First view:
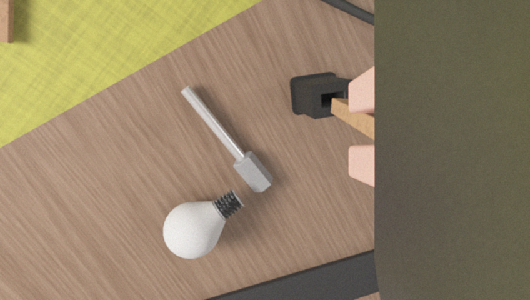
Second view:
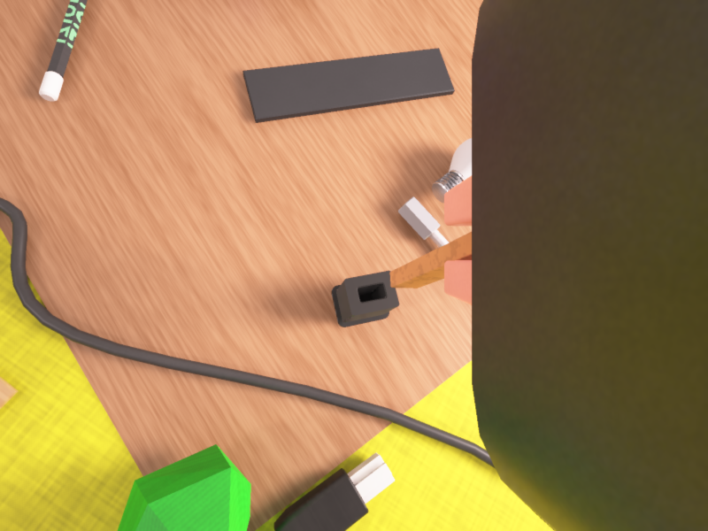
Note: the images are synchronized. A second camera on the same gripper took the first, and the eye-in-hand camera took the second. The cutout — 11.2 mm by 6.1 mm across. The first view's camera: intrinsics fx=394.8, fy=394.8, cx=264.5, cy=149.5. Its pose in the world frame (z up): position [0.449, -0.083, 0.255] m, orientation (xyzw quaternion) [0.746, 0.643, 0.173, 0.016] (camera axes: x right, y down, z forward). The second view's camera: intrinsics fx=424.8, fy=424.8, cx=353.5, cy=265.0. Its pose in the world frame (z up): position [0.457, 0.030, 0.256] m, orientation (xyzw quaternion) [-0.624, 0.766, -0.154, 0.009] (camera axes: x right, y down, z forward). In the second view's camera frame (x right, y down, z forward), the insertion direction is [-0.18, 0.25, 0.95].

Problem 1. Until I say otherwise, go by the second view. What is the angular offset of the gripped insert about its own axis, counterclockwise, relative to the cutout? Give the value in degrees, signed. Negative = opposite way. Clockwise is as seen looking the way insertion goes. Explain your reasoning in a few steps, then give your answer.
Across its leading end, its midline runs from x=403, y=271 to x=404, y=288
Matched to the cutout, that would run from x=402, y=272 to x=406, y=287
So it's rolled about 10° clockwise
Final answer: -10

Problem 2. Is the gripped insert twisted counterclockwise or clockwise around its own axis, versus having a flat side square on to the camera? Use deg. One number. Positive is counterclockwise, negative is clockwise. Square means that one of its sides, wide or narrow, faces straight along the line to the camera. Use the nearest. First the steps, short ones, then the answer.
Across its leading end, its midline runs from x=403, y=271 to x=404, y=288
Square to the camera, that would run from x=400, y=272 to x=407, y=287
So it's rolled about 22° clockwise
Final answer: -22

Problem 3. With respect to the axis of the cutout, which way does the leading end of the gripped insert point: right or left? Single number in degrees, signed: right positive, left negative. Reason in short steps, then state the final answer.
Leading end at x=404, y=279
30 mm back along its center line: x=452, y=259
If it were straight, that would be at x=434, y=257
The difference has a component of 18.4 px right
At about 3.28 px/mm, that's 18.4 / 3.28 = 5.6 mm
Its back end leans asin(5.6 / 30) = 11° that way, so its leading end points left
Final answer: -11

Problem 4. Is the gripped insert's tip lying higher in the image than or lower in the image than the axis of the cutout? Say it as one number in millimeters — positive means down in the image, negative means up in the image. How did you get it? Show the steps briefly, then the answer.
Leading end at x=404, y=279, cutout at x=371, y=292
Gap along the axis ≈ 25.6 mm
Pushed straight in, it lands at x=386, y=293
Its miss has a component of 0.2 px down in the image
Scale that way ≈ 2.39 px/mm
Offset = 0.2 / 2.39 = 0.1 mm
Final answer: 0.1

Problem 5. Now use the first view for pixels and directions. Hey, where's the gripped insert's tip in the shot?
x=345, y=106

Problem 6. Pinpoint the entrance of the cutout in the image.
x=333, y=99

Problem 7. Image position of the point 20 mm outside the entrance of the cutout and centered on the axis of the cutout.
x=352, y=105

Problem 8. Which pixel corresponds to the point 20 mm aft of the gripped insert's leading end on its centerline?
x=360, y=113

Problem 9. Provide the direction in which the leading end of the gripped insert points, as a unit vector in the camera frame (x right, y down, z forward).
[-0.05, -0.23, 0.97]

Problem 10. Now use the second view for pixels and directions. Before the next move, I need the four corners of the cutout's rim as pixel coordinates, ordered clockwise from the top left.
x=357, y=287, x=383, y=282, x=386, y=297, x=360, y=302

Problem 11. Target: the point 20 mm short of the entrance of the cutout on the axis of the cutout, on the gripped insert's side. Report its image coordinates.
x=383, y=282

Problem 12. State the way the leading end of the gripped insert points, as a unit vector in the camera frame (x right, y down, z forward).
[-0.36, 0.23, 0.90]

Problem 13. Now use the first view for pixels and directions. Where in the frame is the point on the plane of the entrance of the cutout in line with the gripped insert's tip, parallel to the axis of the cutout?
x=321, y=98
